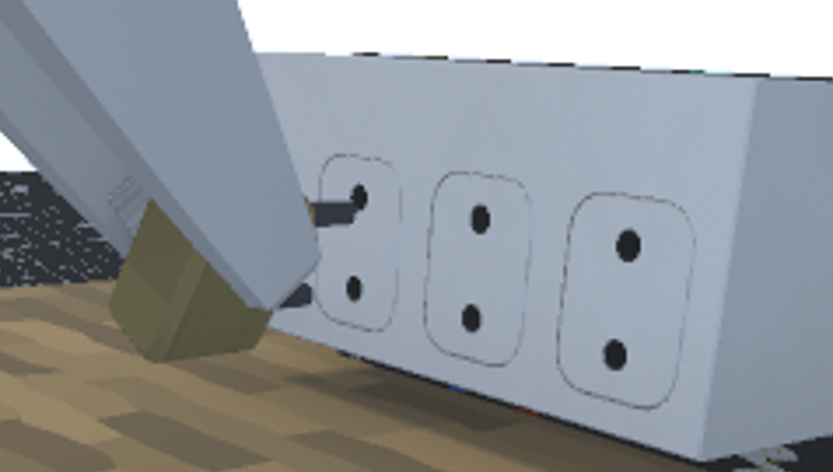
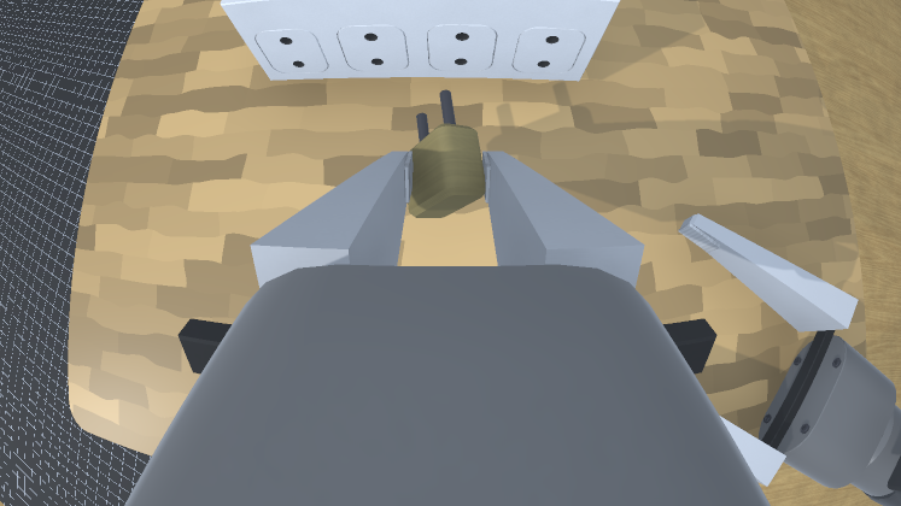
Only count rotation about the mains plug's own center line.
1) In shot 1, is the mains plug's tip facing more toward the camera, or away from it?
away
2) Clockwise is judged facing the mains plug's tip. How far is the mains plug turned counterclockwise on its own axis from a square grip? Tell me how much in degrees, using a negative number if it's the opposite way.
31
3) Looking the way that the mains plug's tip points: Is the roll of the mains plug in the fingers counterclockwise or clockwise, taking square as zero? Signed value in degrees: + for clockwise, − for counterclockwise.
31
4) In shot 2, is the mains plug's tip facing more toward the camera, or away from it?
away
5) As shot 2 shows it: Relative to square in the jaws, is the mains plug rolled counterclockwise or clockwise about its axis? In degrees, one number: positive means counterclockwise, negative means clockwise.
-31
